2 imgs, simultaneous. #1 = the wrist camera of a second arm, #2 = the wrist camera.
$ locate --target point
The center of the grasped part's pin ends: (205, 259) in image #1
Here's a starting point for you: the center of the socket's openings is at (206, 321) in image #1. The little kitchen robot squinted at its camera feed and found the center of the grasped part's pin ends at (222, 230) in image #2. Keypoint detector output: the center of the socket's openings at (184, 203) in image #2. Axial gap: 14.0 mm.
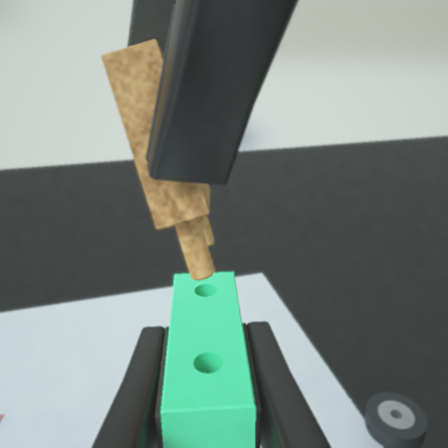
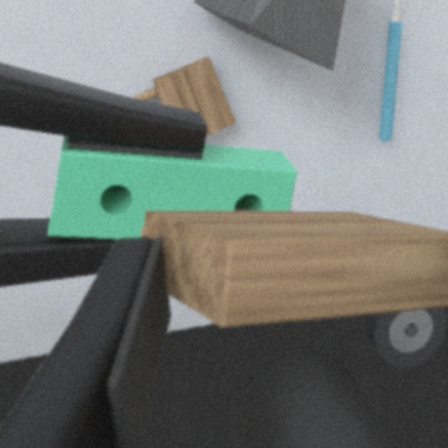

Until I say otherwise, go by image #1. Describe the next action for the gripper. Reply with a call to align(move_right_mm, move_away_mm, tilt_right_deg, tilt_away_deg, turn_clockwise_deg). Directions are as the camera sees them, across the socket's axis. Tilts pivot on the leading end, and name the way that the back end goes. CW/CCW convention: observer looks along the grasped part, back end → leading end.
align(0.0, -6.4, 15, -13, 0)
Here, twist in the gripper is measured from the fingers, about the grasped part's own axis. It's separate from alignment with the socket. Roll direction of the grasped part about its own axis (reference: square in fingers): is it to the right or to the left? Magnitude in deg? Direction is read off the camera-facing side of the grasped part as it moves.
6 degrees left
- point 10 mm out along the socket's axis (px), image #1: (205, 286)
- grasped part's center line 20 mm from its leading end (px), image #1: (181, 183)
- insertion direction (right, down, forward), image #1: [0.01, 0.94, 0.33]
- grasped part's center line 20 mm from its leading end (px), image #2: (268, 245)
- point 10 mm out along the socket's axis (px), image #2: (189, 221)
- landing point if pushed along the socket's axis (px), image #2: (213, 205)
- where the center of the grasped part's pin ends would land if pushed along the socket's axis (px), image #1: (206, 306)
